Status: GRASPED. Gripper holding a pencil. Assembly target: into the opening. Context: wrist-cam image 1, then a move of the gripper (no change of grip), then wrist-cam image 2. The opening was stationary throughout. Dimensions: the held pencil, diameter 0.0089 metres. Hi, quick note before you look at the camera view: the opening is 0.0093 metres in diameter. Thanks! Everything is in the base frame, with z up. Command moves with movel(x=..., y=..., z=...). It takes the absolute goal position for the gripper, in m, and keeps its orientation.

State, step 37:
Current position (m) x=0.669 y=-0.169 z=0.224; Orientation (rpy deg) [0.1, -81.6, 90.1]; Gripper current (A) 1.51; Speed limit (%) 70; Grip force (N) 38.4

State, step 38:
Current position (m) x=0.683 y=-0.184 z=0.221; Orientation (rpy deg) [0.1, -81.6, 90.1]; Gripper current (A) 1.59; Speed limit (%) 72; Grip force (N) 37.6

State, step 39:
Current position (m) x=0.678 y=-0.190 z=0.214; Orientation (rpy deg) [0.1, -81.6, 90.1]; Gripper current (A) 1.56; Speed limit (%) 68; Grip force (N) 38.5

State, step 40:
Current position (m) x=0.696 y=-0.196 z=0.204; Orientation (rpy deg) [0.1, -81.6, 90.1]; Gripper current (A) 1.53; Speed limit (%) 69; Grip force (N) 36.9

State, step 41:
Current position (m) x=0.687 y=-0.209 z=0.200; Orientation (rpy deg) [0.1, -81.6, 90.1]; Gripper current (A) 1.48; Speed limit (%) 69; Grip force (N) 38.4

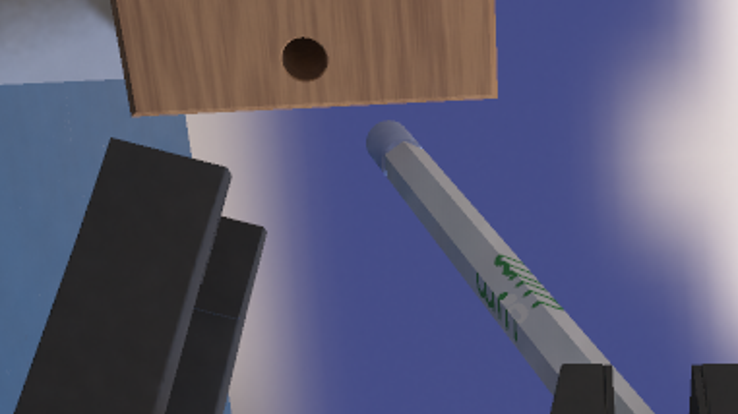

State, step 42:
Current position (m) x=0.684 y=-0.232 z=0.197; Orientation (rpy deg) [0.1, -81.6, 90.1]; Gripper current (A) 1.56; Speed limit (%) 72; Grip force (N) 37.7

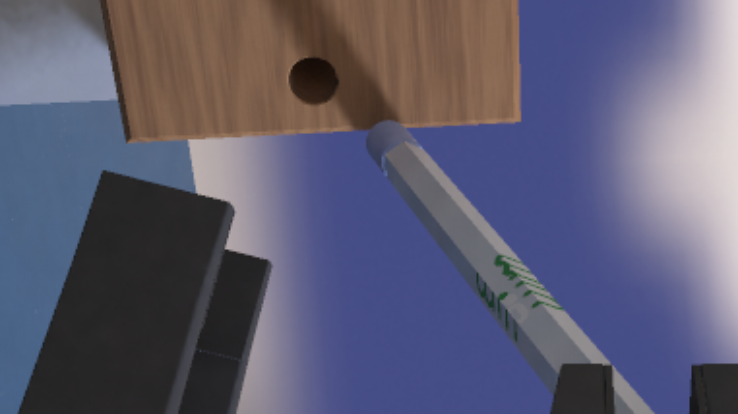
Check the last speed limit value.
72%
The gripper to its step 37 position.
movel(x=0.669, y=-0.169, z=0.224)
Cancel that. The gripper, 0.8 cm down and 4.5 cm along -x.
movel(x=0.639, y=-0.232, z=0.189)
